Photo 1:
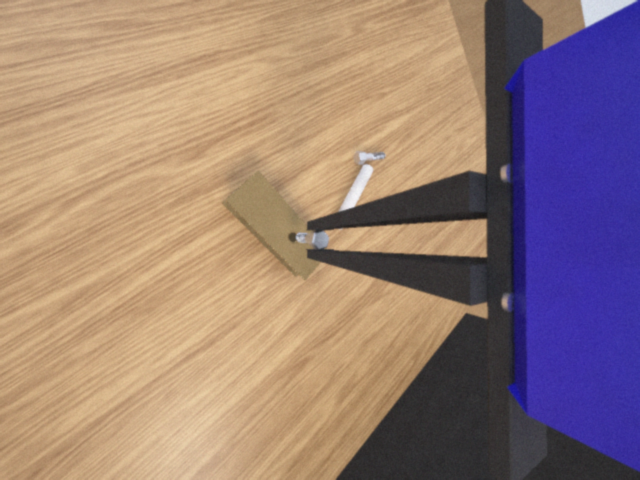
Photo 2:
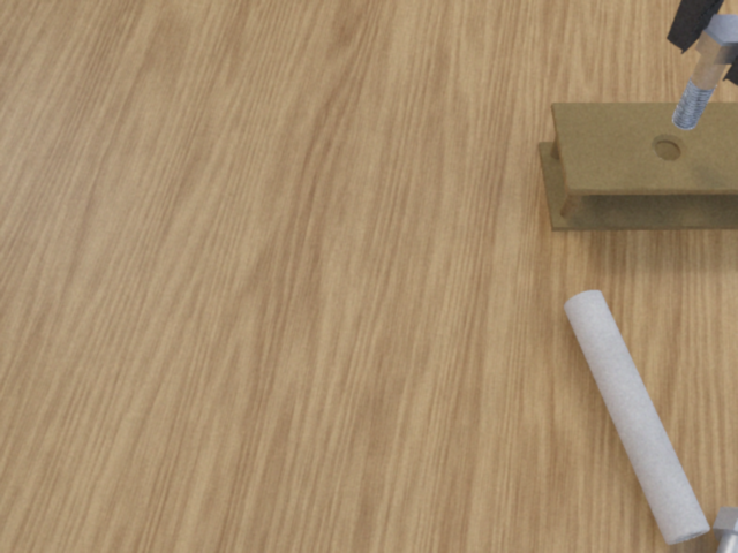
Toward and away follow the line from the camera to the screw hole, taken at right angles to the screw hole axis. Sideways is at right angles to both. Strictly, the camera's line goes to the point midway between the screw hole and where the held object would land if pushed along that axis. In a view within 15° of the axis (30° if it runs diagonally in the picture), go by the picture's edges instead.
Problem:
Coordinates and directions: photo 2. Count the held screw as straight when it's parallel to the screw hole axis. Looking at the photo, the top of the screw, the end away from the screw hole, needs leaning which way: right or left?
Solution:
right
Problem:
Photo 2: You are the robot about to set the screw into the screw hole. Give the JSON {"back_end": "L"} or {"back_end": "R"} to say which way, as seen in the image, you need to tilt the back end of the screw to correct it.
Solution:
{"back_end": "R"}
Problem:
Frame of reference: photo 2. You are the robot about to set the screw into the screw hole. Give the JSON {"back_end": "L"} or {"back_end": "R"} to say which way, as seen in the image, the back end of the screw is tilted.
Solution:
{"back_end": "L"}
